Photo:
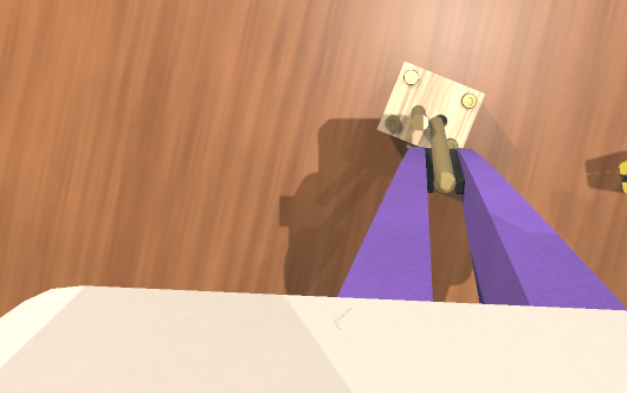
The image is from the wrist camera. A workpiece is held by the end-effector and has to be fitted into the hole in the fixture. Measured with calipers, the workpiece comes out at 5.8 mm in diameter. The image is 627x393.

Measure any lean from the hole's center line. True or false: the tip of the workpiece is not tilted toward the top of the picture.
False

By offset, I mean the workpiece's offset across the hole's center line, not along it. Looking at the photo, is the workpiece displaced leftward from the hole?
Yes
